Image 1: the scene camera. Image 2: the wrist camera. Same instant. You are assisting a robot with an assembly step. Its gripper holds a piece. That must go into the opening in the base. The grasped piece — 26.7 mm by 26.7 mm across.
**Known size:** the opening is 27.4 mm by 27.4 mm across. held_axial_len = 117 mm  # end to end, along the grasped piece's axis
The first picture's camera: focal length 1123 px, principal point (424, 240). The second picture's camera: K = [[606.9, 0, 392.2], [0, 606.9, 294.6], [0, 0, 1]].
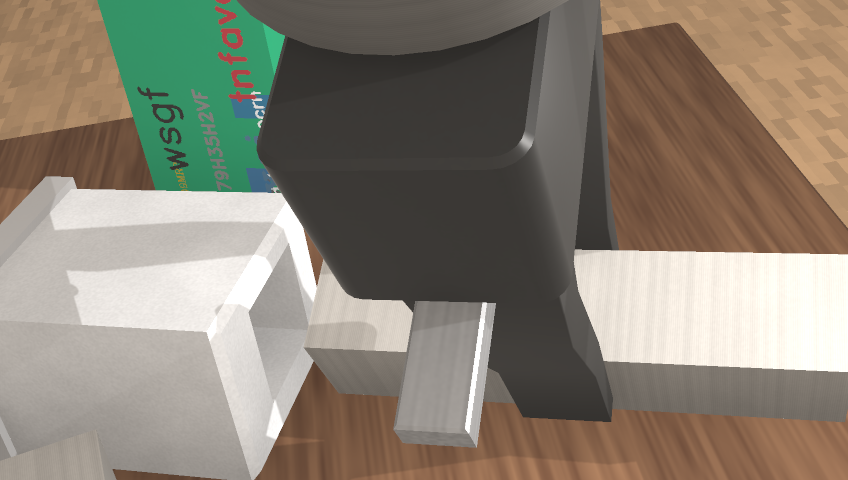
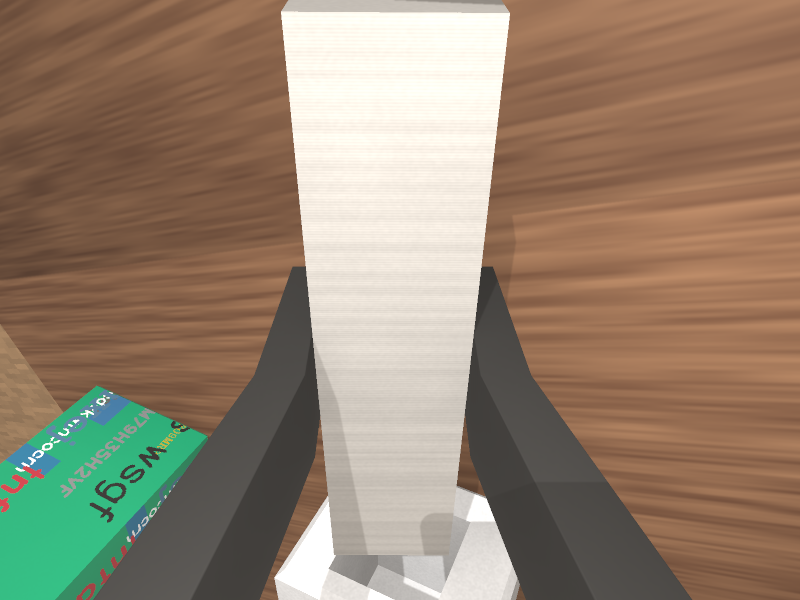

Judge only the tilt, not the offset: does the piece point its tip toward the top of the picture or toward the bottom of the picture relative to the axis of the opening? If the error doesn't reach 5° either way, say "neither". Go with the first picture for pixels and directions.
neither
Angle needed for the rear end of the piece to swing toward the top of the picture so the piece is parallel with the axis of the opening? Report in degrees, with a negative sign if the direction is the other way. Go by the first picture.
-1
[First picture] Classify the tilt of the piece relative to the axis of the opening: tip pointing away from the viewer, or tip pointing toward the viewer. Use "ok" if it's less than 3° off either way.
ok
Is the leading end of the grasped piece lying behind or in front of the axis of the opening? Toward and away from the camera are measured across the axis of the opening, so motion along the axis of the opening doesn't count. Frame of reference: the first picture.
Behind
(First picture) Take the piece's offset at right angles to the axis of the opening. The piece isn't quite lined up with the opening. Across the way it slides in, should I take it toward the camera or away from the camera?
toward
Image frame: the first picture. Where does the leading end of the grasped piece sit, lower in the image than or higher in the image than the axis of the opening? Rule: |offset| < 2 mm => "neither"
neither
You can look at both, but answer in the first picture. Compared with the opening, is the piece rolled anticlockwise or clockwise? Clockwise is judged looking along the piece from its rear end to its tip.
Anticlockwise
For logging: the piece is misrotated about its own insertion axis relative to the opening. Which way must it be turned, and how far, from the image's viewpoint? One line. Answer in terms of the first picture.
clockwise 25 degrees
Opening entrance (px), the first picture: (281, 321)
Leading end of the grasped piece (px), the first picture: (332, 320)
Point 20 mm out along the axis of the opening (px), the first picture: (360, 326)
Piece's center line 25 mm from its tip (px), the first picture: (432, 324)
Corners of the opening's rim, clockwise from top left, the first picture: (288, 242), (309, 330), (273, 403), (248, 312)
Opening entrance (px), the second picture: (401, 544)
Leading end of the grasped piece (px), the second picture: (391, 504)
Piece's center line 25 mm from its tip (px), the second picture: (391, 439)
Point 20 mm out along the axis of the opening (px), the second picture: (403, 496)
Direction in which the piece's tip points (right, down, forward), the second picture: [-0.01, 0.80, 0.60]
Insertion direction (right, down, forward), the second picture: [-0.01, 0.81, 0.59]
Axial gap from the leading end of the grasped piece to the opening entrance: 11.4 mm
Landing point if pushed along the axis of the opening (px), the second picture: (391, 531)
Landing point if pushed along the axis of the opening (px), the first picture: (288, 318)
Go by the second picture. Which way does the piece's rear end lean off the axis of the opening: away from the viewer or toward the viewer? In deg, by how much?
1° toward
